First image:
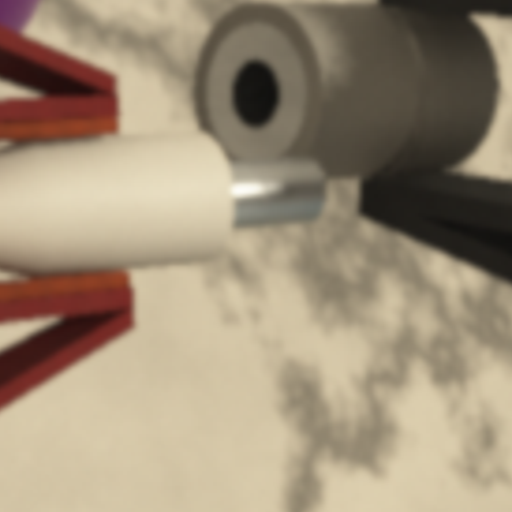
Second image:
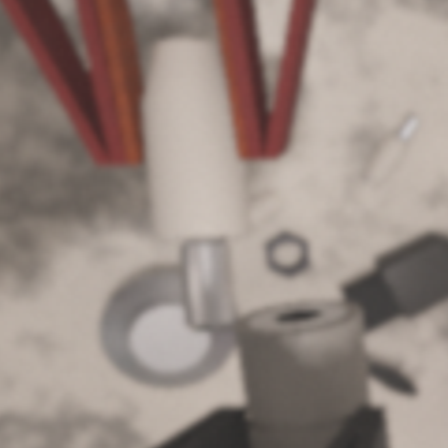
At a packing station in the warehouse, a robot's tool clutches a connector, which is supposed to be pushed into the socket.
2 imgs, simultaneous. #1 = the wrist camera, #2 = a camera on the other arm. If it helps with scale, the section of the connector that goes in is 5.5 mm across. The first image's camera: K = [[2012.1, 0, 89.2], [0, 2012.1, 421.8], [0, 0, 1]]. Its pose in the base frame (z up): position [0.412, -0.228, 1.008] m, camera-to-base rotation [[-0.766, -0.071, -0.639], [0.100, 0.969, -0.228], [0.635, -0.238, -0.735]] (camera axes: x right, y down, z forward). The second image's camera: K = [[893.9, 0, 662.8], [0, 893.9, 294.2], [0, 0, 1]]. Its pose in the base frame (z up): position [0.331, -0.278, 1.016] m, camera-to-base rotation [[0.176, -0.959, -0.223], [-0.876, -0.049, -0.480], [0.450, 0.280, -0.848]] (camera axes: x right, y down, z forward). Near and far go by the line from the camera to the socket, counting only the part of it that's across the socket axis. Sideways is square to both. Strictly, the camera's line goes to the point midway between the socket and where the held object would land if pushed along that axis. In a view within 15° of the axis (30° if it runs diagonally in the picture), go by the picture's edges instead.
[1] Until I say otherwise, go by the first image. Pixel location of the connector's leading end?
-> (314, 189)
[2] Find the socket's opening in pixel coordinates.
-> (255, 93)
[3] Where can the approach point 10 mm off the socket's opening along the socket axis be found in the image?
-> (168, 96)
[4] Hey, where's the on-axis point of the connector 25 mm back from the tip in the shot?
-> (41, 208)
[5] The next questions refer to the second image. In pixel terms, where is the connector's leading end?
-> (211, 330)
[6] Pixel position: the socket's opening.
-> (298, 316)
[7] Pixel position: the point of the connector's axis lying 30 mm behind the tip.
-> (190, 75)
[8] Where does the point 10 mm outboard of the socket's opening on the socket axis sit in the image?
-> (288, 240)
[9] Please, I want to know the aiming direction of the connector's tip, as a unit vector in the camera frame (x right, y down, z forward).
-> [0.05, 1.00, 0.06]
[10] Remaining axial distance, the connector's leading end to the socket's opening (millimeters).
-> 1.0 mm
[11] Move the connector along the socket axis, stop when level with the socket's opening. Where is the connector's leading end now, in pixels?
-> (212, 338)
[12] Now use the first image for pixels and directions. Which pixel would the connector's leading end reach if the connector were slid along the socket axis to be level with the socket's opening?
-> (323, 189)
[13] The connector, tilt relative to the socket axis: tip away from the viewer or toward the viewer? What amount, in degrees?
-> toward, 12 degrees
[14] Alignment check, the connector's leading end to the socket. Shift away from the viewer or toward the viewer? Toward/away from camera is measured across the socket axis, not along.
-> away
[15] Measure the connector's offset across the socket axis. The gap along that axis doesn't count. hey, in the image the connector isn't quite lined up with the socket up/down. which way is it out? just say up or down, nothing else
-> down
